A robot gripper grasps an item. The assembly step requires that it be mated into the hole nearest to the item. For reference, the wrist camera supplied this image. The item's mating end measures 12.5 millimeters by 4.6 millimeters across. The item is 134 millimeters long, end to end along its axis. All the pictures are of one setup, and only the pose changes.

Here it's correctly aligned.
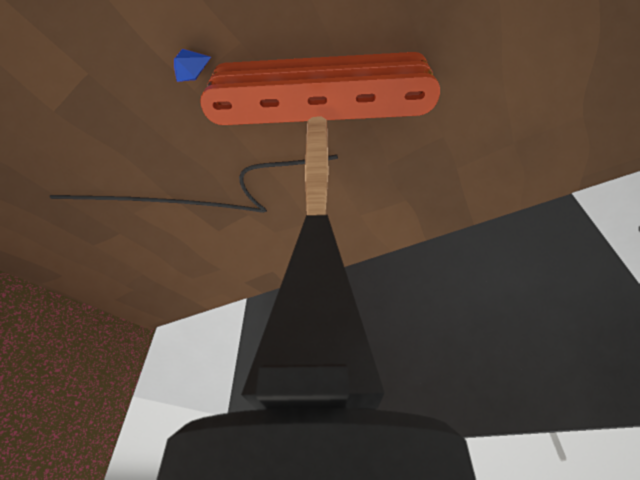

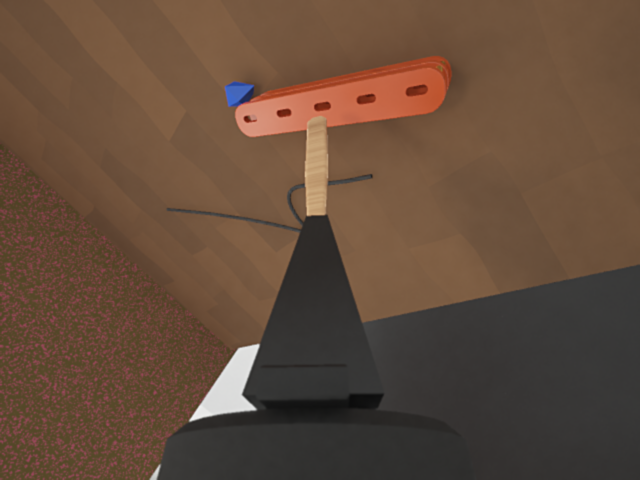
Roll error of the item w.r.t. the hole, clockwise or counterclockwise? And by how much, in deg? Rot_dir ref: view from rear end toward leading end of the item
2° clockwise
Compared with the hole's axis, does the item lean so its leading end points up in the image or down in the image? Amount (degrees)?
11° up
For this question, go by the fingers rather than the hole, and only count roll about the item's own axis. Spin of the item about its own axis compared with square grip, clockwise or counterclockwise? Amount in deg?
12° counterclockwise
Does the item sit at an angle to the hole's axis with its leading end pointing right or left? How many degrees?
22° left
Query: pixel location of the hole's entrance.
(322, 106)
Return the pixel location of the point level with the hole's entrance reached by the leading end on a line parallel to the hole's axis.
(334, 104)

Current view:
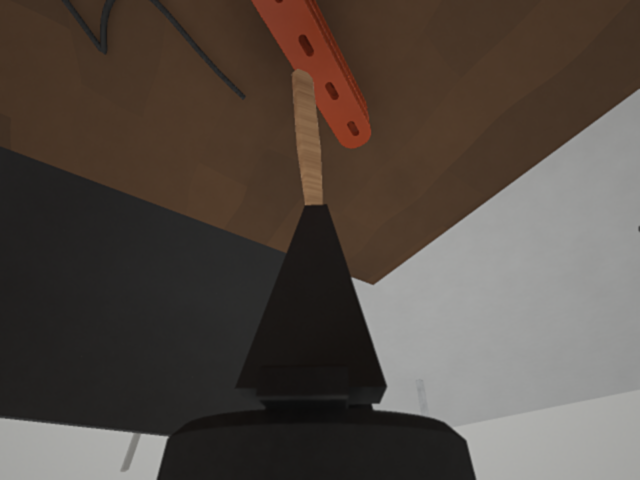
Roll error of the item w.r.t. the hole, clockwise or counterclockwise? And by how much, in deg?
31° counterclockwise
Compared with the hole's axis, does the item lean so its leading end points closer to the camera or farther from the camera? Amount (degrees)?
15° closer
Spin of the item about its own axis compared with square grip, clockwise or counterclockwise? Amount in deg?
30° clockwise
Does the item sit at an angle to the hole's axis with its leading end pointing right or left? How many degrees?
9° left
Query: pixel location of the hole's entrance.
(306, 45)
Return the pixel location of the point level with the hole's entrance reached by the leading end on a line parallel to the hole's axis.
(305, 48)

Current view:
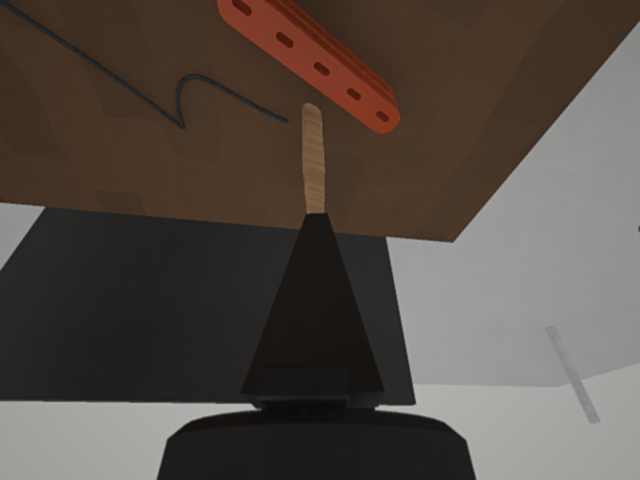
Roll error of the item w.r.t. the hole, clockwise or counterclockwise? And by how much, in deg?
9° counterclockwise
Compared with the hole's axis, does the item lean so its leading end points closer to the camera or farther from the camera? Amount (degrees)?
3° closer
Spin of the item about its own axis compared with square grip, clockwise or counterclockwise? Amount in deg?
31° clockwise
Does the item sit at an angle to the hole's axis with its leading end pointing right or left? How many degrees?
1° left
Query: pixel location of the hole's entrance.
(321, 69)
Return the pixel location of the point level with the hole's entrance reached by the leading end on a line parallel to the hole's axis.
(311, 59)

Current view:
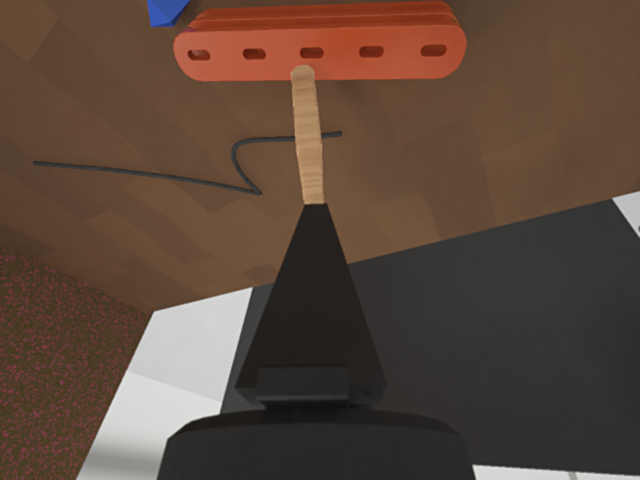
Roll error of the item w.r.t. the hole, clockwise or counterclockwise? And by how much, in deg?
1° counterclockwise
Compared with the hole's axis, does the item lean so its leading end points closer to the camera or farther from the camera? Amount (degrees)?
12° closer
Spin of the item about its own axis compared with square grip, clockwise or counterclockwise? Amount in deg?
2° counterclockwise
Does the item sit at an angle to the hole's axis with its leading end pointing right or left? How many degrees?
15° left
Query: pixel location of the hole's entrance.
(311, 53)
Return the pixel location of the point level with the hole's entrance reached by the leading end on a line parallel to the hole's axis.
(304, 59)

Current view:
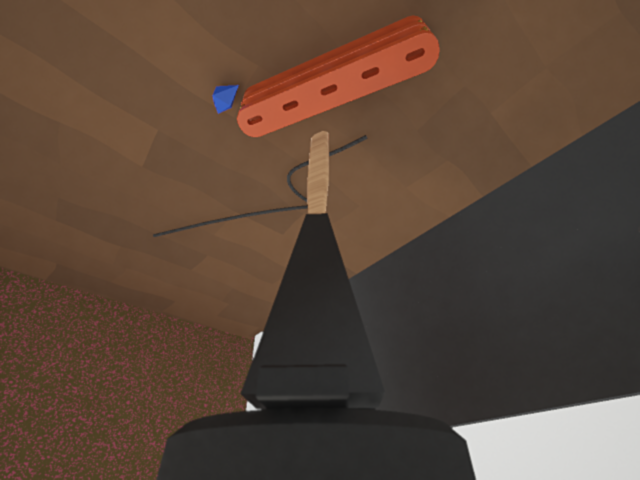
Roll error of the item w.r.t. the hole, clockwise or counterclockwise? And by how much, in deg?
3° counterclockwise
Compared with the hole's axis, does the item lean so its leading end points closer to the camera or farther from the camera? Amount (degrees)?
5° farther
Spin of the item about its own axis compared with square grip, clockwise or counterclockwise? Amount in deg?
22° counterclockwise
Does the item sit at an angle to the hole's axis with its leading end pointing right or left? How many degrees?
2° right
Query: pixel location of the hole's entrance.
(328, 90)
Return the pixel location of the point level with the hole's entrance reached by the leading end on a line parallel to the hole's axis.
(318, 94)

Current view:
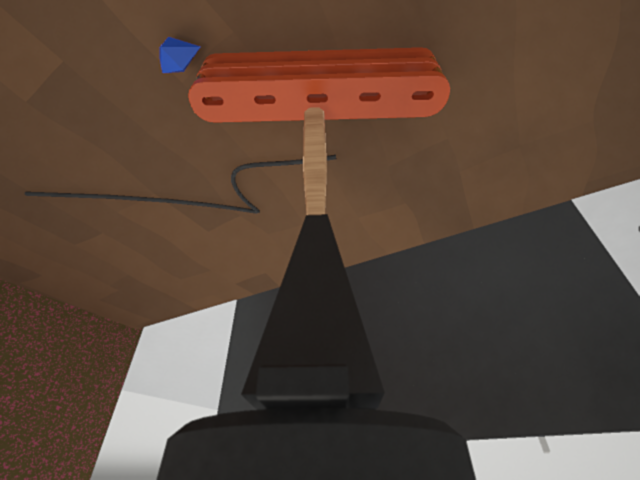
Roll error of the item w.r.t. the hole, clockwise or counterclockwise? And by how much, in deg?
2° counterclockwise
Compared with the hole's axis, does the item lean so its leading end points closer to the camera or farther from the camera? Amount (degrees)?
2° closer
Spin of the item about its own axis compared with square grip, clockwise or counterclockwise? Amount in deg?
0°
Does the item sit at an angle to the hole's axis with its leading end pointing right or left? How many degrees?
1° left
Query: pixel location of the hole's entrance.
(317, 98)
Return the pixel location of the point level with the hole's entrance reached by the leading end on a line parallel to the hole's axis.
(314, 103)
